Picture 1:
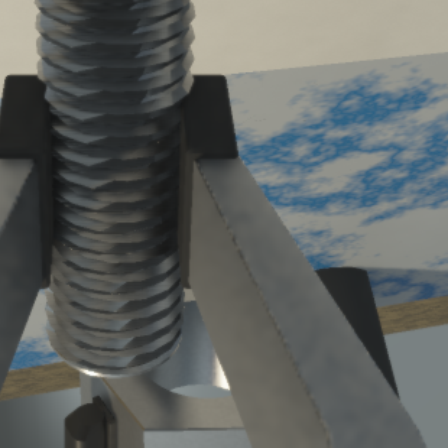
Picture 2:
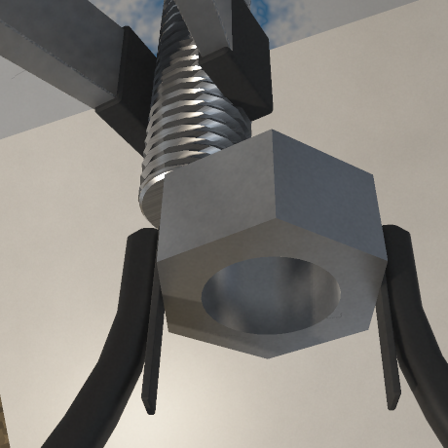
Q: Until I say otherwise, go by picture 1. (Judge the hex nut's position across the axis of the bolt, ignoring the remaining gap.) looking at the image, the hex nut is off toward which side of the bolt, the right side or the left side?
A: the right side
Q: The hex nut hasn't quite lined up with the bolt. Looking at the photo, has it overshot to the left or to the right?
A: It has overshot to the right.
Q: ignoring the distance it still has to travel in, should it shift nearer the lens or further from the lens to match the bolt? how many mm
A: nearer the lens, 3.4 mm
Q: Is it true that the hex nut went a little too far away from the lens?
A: Yes
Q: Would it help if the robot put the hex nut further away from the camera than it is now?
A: No
